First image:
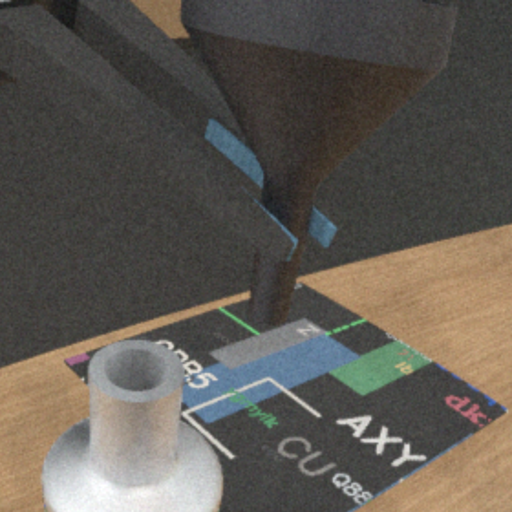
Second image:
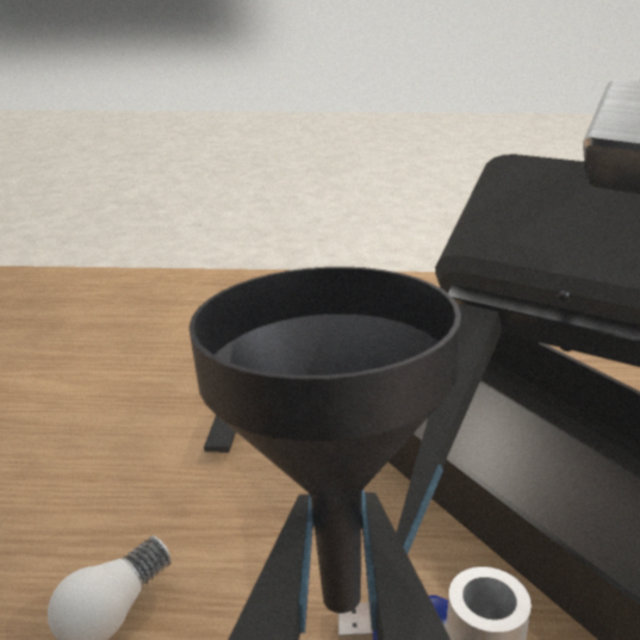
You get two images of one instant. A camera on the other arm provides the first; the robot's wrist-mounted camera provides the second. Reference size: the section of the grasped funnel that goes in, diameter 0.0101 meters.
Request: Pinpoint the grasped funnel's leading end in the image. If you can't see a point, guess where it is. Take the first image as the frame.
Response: [267, 314]

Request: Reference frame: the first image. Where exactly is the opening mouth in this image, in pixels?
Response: [136, 369]

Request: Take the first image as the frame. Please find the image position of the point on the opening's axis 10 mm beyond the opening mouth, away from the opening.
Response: [138, 324]

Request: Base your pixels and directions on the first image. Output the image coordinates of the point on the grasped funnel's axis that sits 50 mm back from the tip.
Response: [309, 67]

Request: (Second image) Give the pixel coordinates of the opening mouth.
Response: [489, 597]

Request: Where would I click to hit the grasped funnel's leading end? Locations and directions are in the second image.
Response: [341, 597]

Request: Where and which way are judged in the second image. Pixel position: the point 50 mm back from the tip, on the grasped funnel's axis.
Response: [330, 393]

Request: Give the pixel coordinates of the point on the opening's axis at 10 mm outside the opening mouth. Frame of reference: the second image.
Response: [493, 561]

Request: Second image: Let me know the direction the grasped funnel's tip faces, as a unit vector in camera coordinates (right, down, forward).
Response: [0.02, 0.90, 0.43]

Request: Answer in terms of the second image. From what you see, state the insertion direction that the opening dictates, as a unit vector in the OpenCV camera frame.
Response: [-0.01, 0.92, 0.39]

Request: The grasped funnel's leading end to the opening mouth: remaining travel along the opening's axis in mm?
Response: 0.9 mm

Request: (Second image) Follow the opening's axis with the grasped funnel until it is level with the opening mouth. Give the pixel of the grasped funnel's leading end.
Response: [341, 600]

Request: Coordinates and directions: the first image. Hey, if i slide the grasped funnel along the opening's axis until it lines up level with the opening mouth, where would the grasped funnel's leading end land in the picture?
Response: [266, 317]

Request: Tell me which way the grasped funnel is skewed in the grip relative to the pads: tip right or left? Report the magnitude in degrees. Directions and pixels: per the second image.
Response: right, 2.0°

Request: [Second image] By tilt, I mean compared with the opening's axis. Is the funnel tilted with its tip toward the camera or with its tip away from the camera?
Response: It's tilted 2.7° with its tip away from the camera.

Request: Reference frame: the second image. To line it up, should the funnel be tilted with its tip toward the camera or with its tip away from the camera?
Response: Tilt it 2.7° with its tip toward the camera.

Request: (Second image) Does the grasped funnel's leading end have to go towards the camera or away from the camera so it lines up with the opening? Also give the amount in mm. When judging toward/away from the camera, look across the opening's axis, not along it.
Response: away, 4.6 mm

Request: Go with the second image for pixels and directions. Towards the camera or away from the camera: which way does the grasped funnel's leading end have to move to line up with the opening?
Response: away

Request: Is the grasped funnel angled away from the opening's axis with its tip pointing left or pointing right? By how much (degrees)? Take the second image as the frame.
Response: right, 1.4°

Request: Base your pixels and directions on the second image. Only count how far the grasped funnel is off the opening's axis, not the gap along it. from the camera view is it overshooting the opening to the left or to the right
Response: to the left

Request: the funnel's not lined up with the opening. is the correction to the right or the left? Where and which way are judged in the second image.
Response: to the right
